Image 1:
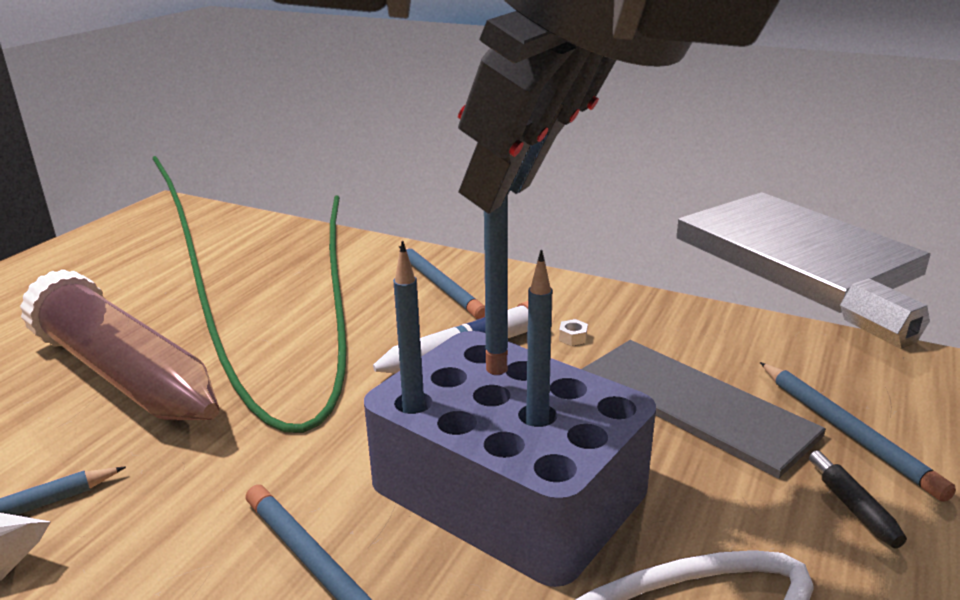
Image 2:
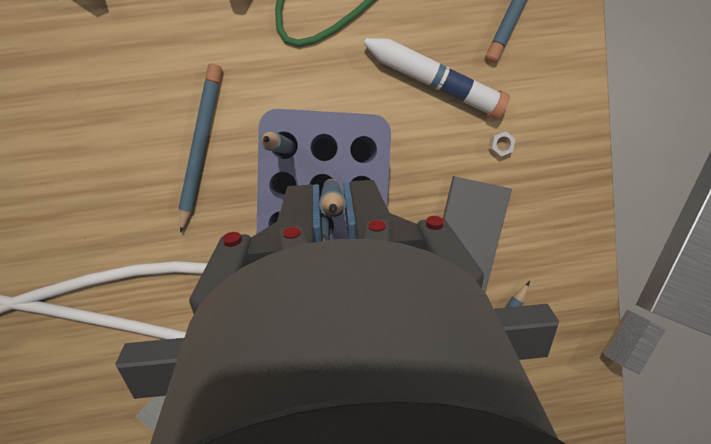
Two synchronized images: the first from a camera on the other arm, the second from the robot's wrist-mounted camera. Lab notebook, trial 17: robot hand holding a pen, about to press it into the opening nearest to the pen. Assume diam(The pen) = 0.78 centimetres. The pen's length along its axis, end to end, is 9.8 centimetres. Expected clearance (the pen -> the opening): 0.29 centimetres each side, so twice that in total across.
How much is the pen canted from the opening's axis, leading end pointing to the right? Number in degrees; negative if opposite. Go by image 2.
0
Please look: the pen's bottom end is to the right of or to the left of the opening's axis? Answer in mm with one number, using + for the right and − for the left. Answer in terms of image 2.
4.4
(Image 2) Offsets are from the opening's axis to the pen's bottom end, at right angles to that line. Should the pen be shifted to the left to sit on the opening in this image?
Yes
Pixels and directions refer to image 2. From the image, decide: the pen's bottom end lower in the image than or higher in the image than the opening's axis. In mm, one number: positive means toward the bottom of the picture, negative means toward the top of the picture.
-0.6
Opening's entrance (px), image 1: x=491, y=395
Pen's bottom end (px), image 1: x=496, y=371
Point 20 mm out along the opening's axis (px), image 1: x=491, y=348
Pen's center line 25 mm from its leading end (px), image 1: x=496, y=310
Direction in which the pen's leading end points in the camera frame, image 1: [0.02, 0.88, 0.48]
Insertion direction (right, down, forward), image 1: [0.02, 0.88, 0.48]
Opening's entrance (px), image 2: x=322, y=187
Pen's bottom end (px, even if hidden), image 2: x=331, y=186
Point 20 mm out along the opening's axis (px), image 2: x=321, y=189
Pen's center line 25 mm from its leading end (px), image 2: x=331, y=190
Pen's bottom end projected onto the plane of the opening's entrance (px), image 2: x=331, y=185
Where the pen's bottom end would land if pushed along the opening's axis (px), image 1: x=497, y=388
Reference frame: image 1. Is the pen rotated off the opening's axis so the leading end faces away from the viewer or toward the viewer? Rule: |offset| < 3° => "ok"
ok
